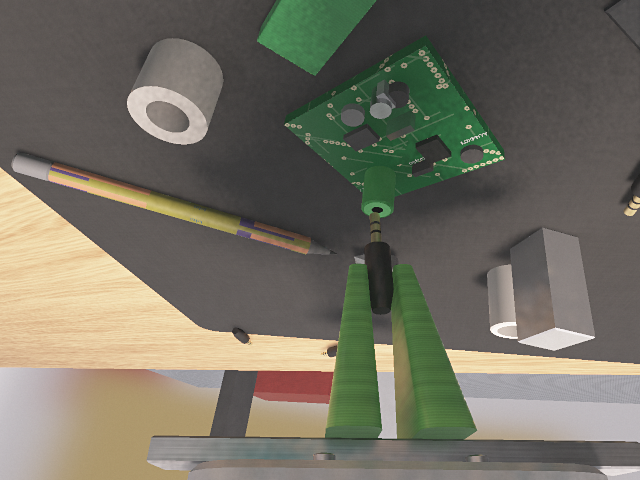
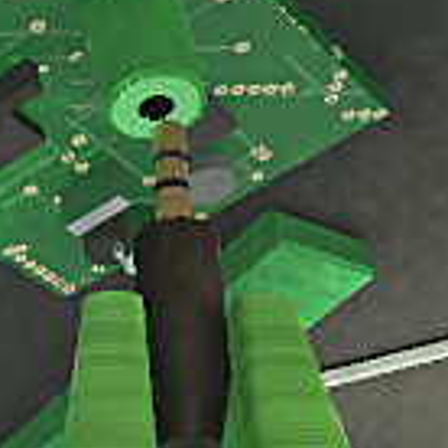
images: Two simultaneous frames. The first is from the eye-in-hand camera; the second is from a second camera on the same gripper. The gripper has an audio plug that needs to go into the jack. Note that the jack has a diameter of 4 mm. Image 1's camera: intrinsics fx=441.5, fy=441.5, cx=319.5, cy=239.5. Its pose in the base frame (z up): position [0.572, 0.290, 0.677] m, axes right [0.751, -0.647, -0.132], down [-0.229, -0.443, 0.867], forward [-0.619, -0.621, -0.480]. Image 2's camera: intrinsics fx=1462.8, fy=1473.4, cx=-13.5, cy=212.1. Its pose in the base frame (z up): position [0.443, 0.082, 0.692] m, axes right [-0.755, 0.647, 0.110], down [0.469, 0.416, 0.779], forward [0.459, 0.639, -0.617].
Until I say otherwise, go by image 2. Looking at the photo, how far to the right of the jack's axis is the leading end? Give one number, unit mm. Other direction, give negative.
1

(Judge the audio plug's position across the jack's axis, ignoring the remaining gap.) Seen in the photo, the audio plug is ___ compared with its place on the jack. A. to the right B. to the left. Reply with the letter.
A

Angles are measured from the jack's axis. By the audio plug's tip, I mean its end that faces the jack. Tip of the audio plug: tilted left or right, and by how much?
Right by 8°

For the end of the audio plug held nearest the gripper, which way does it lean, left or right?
left

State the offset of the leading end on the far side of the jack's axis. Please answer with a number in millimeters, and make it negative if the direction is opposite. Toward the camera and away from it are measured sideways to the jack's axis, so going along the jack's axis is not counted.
1

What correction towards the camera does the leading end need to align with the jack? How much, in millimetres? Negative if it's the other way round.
1

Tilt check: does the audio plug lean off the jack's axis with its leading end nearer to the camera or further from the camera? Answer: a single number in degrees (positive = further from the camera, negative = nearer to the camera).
-3
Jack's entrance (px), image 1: (377,209)
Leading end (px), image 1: (374,214)
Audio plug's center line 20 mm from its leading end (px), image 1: (378,264)
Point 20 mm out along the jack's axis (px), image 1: (373,261)
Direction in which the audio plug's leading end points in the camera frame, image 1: [0.01, -0.83, 0.55]
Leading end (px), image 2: (167,126)
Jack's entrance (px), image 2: (155,107)
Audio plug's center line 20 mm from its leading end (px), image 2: (179,293)
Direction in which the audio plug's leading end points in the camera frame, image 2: [0.01, -0.83, 0.55]
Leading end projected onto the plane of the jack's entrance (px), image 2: (163,110)
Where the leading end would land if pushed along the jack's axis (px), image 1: (374,208)
